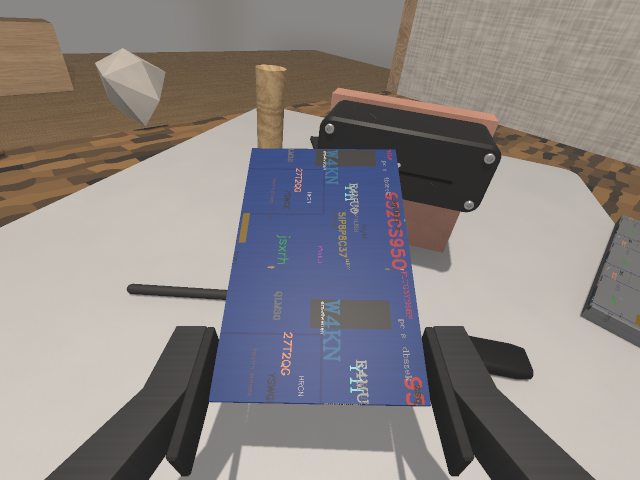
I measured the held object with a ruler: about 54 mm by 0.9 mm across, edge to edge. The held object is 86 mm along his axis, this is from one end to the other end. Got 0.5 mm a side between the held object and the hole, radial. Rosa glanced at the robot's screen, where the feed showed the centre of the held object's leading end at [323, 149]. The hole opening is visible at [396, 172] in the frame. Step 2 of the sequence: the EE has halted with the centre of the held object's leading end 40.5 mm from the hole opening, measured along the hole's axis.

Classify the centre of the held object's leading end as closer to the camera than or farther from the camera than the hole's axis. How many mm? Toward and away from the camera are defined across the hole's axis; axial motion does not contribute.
Closer, 16 mm

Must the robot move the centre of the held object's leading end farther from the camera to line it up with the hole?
Yes

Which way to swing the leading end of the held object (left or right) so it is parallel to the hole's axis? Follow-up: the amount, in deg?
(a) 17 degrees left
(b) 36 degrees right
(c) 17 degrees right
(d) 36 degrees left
c

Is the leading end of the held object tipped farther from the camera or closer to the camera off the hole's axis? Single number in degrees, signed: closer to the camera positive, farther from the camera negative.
21

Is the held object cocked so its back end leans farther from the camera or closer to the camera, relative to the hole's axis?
Farther

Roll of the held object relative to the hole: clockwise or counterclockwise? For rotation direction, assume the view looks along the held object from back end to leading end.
Counterclockwise

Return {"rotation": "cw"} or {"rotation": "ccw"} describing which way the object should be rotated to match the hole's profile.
{"rotation": "cw"}
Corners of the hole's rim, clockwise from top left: [344, 159], [452, 181], [451, 184], [343, 163]
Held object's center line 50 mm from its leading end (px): [321, 269]
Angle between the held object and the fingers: 20 degrees
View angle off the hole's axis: 23 degrees
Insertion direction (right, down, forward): [0.24, -0.56, 0.79]
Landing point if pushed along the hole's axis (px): [343, 120]
